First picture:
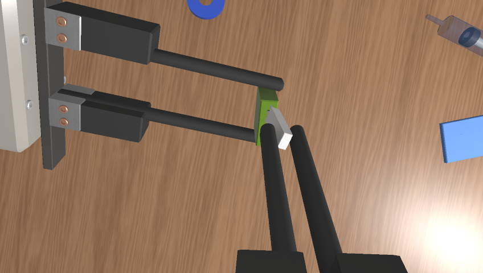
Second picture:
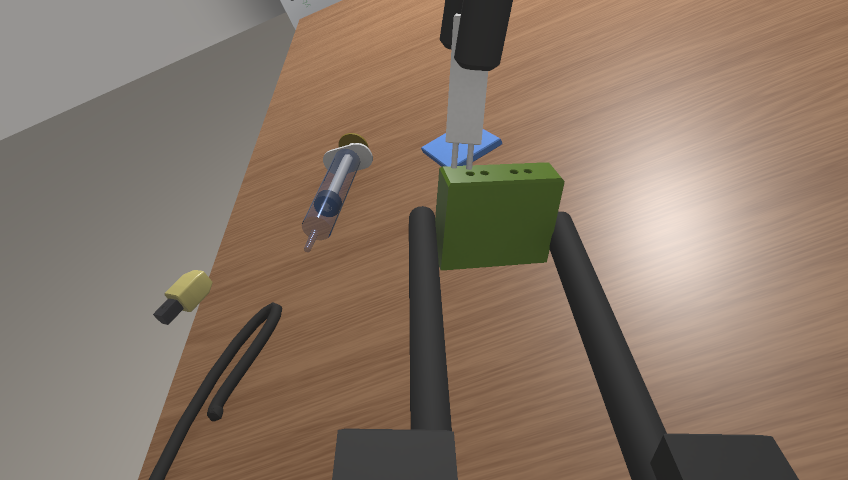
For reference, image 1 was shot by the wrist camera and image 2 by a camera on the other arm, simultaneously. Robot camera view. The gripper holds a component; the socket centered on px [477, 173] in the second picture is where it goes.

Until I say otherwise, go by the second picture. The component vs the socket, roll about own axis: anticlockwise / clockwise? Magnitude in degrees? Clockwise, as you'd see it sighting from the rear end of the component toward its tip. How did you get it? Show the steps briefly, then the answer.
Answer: Across its tip, its midline runs from (451, 167) to (471, 169)
Matched to the socket, that would run from (451, 168) to (471, 167)
So it's rolled about 18° clockwise
Answer: Clockwise, 18°
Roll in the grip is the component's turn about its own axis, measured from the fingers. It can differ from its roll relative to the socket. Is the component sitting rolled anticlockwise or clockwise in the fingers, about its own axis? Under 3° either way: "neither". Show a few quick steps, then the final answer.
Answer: Across its tip, its midline runs from (451, 167) to (471, 169)
Square in the fingers, that would run from (451, 168) to (471, 167)
So it's rolled about 18° clockwise
Answer: Clockwise
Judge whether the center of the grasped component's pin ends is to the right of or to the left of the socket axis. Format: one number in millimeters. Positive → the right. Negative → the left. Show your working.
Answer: Tip at (461, 168), socket at (477, 173)
Gap along the axis ≈ 1.5 mm
Pushed straight in, it lands at (460, 173)
Its miss has a component of 16.4 px to the left
Scale that way ≈ 4.29 px/mm
Offset = 16.4 / 4.29 = 3.8 mm
Answer: -3.8
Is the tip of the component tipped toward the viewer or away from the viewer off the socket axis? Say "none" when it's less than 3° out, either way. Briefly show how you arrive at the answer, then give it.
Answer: Tip at (461, 168)
20 mm back along its center line: (468, 80)
If it were straight, that would be at (470, 83)
The difference has a component of 3.6 px away from the viewer
At about 1.55 px/mm, that's 3.6 / 1.55 = 2.3 mm
Its rear end leans asin(2.3 / 20) = 7° that way, so its tip points toward the viewer
Answer: Toward
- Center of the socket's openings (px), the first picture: (268, 114)
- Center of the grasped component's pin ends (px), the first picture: (269, 109)
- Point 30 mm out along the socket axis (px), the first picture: (273, 143)
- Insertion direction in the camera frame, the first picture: [-0.02, -0.49, 0.87]
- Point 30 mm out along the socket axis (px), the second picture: (493, 42)
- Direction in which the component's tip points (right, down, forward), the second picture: [-0.05, 0.89, 0.46]
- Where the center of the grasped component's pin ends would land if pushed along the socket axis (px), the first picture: (269, 107)
